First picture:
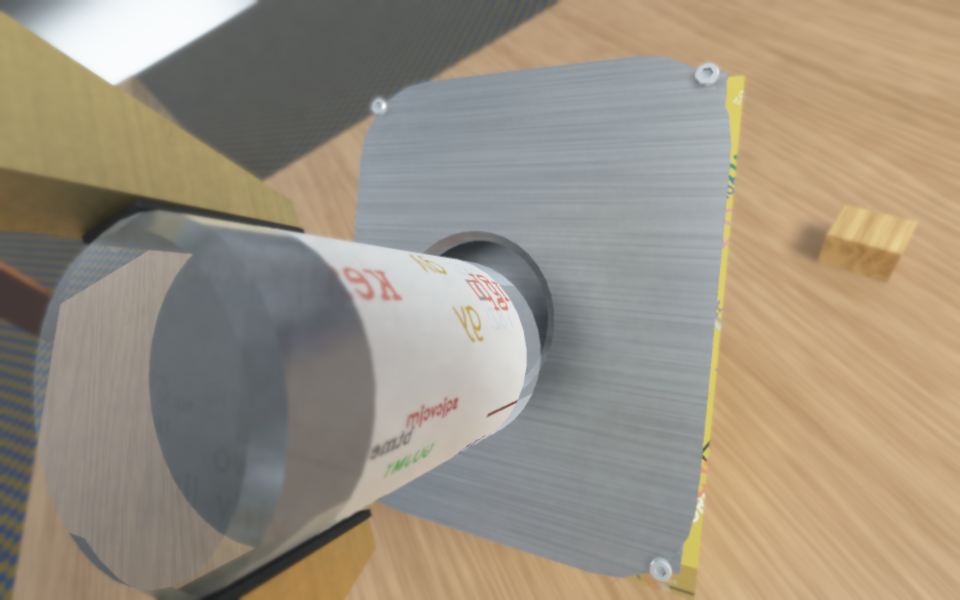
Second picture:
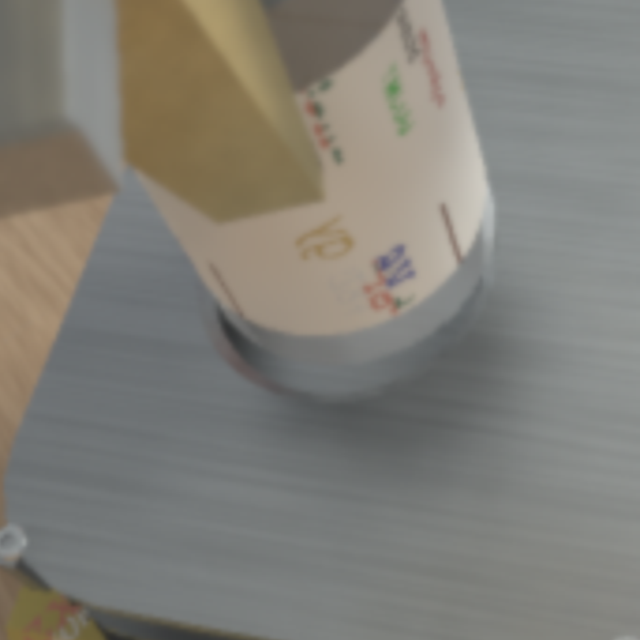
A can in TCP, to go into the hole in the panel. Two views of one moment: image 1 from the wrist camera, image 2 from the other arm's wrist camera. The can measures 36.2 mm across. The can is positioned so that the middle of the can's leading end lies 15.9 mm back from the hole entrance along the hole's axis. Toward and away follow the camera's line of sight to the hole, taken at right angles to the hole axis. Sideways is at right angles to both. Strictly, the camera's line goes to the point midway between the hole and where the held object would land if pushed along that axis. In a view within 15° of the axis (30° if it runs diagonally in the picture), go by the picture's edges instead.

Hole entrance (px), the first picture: (470, 318)
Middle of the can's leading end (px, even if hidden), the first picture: (460, 348)
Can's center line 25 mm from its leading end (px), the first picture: (388, 361)
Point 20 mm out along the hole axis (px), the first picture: (426, 320)
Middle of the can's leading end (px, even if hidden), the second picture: (353, 240)
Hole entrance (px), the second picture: (345, 261)
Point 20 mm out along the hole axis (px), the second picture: (309, 181)
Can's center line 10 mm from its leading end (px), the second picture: (334, 197)
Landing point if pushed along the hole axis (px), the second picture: (379, 301)
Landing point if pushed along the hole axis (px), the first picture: (492, 343)

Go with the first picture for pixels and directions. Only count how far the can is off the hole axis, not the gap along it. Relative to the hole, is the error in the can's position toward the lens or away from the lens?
Toward the lens

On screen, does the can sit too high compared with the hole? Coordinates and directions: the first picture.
No

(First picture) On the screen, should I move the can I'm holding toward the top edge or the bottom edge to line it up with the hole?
top
